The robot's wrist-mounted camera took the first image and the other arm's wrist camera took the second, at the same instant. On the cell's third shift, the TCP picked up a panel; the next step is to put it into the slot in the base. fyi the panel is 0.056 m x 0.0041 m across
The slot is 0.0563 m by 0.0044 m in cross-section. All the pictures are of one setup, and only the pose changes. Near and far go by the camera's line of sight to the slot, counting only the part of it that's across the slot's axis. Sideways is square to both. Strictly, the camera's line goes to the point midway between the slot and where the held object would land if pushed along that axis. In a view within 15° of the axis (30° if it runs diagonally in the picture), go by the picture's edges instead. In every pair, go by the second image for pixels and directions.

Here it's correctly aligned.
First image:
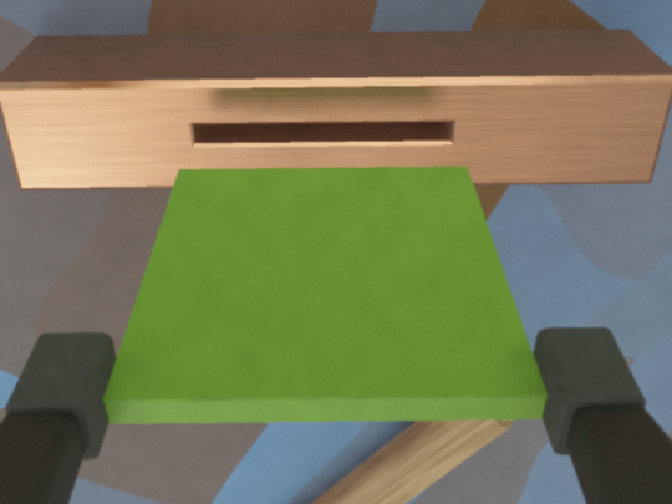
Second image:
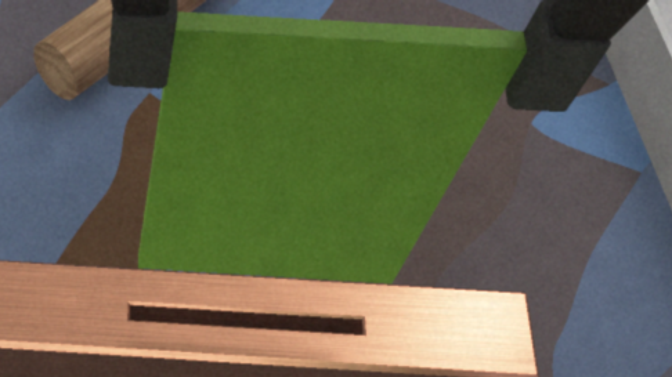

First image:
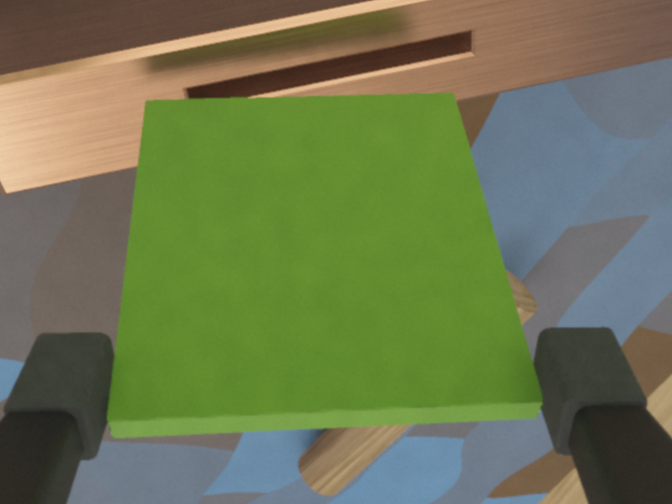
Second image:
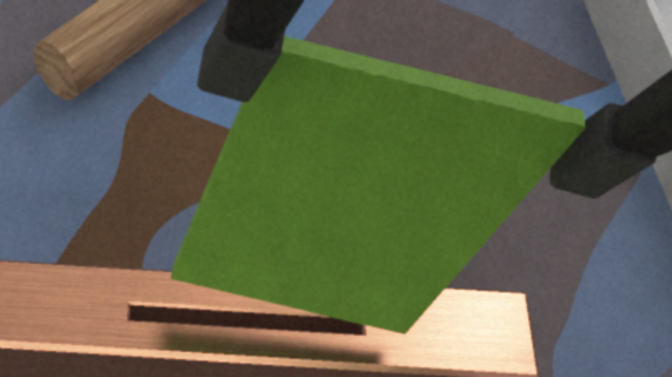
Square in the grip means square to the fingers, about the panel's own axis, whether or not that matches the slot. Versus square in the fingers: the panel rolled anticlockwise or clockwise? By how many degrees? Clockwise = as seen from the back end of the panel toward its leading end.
clockwise, 1 deg

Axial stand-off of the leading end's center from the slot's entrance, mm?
10.9 mm

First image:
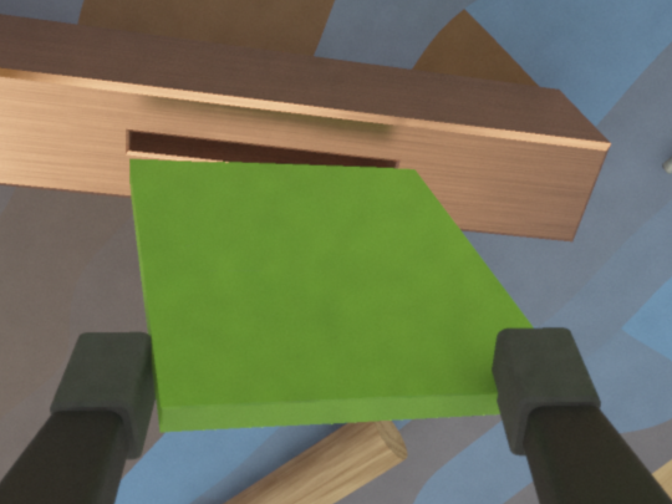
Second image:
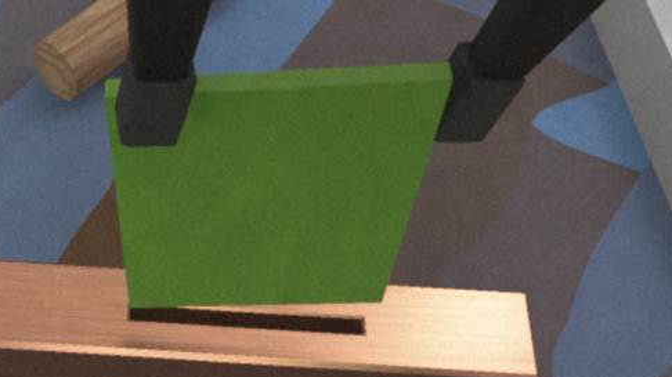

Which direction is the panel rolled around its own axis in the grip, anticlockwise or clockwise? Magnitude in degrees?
clockwise, 9 deg

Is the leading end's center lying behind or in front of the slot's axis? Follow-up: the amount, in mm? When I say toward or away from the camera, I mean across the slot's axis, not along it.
in front, 3.7 mm

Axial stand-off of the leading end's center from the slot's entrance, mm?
15.1 mm

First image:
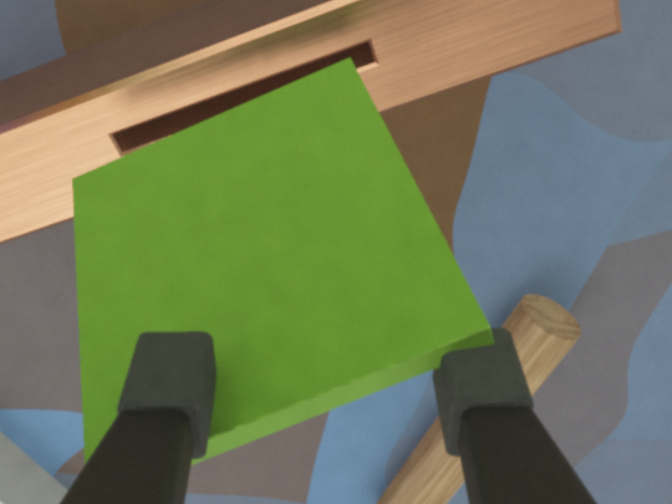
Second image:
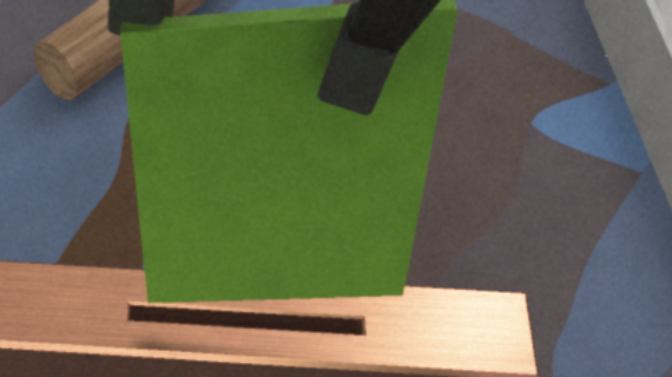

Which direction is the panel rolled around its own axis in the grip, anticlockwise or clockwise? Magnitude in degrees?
anticlockwise, 18 deg

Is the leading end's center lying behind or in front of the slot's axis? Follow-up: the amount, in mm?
in front, 1.9 mm

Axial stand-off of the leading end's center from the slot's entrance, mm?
16.7 mm

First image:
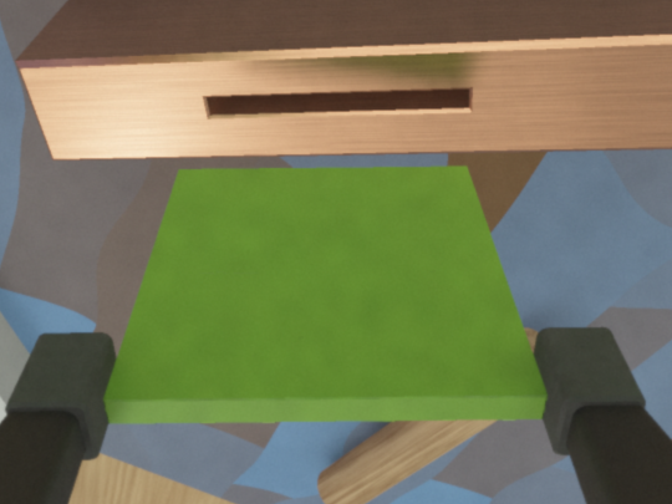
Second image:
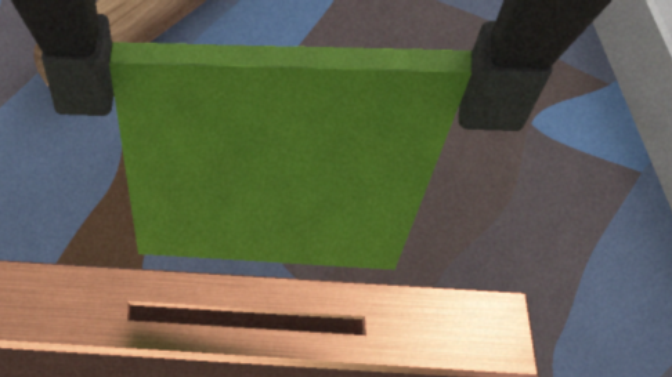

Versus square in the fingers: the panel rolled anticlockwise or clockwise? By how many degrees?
0 deg

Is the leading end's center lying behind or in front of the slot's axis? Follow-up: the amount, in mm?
behind, 3.4 mm

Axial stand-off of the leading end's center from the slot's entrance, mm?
22.7 mm
